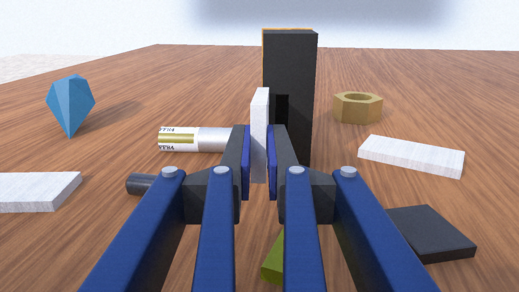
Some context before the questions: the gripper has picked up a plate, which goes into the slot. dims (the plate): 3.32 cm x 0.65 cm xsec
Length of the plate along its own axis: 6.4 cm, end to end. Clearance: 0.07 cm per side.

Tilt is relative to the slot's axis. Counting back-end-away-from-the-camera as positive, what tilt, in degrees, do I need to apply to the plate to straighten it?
8 degrees

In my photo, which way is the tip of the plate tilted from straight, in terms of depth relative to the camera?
Away from the camera

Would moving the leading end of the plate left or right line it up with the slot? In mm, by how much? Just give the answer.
Right, 10.7 mm

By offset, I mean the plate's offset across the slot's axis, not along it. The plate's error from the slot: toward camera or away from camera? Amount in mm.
Toward camera, 8.2 mm.

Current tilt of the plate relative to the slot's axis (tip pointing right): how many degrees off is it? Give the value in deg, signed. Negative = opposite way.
1

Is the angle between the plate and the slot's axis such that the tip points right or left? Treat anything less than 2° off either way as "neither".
neither

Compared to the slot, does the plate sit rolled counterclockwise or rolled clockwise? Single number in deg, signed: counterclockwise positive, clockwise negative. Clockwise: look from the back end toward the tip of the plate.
0

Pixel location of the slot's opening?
(281, 122)

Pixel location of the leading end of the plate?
(263, 116)

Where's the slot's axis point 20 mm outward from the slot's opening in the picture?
(283, 134)

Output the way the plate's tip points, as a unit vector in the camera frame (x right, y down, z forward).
[0.04, -0.27, 0.96]

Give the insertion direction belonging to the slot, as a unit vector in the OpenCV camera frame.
[0.01, -0.40, 0.92]

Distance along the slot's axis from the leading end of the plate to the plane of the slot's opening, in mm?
8.9 mm

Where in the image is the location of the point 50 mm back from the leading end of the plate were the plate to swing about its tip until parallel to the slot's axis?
(263, 150)

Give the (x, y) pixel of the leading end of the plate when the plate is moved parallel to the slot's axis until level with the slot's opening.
(263, 111)
